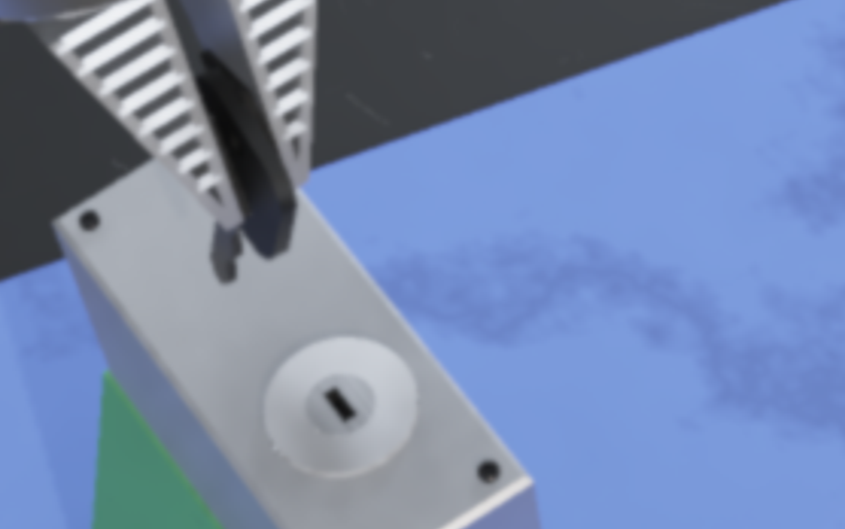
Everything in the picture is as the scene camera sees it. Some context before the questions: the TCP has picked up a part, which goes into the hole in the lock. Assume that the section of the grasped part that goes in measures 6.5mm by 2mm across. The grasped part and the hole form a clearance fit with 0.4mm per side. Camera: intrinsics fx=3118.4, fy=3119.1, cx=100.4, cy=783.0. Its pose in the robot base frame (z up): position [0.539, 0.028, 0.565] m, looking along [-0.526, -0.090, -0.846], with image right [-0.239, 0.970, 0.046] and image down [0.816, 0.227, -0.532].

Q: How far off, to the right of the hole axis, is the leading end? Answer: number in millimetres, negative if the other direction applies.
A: -13.6
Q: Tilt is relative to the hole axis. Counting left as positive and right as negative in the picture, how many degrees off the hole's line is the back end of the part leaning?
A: -12°
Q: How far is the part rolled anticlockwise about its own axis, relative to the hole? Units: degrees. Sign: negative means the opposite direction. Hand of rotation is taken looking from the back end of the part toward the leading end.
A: -1
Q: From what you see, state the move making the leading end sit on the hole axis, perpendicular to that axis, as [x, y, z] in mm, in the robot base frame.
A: [16.3, 22.6, 1.5]
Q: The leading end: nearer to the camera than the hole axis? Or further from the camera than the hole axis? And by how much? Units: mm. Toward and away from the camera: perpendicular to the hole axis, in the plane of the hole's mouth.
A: further, 24.4 mm
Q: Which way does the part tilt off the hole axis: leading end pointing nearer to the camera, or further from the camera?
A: further
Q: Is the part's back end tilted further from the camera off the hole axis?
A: no
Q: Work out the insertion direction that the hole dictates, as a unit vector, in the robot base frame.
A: [-0.20, 0.21, -0.96]
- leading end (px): [222, 276]
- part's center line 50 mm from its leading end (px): [245, 140]
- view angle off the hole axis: 31°
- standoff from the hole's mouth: 12.4 mm
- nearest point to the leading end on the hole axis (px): [330, 368]
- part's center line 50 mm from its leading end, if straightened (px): [171, 109]
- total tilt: 16°
